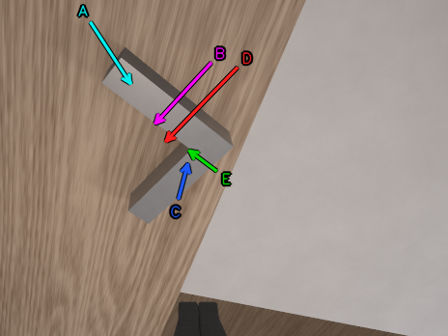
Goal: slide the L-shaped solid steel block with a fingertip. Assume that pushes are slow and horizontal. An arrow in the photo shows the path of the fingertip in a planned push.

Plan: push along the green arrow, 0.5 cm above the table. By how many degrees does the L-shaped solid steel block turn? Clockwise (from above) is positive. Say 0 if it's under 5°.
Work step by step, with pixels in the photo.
The push goes from [215, 170] to [189, 151].
In the photo, it goes mostly left.
The center of mass is at [169, 142]. Projected to the push's height, it's at [169, 137].
The push's line passes through the center of mass.
Pushing left, through the center of mass, slides it with almost no turn.
Answer: 0
